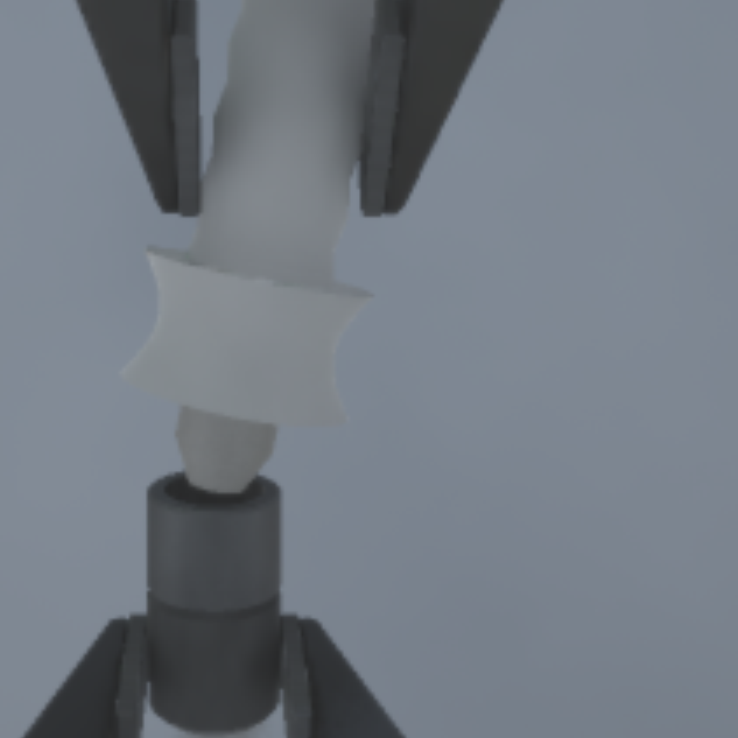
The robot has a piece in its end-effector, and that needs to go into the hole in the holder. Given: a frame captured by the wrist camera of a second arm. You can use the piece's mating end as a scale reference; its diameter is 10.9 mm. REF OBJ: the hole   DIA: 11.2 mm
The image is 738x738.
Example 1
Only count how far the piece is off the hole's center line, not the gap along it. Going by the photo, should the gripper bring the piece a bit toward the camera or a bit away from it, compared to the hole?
A bit away from the camera, 2.7 mm.
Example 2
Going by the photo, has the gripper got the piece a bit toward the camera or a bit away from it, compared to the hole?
A bit toward the camera, 2.7 mm.
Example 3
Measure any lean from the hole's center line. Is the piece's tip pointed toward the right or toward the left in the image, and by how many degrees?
Toward the left, 11.3°
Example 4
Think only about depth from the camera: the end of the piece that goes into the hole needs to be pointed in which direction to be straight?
Away from the camera
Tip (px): (215, 484)
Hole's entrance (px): (214, 488)
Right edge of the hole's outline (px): (263, 488)
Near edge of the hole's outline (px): (213, 505)
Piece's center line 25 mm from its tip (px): (261, 261)
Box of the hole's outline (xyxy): [164, 472, 263, 505]
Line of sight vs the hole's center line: 71.0°
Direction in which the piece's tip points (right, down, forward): [-0.20, 0.97, 0.14]
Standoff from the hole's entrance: 1.4 mm
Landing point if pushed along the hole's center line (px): (215, 496)
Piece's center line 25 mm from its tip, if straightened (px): (215, 258)
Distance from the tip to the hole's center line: 2.7 mm
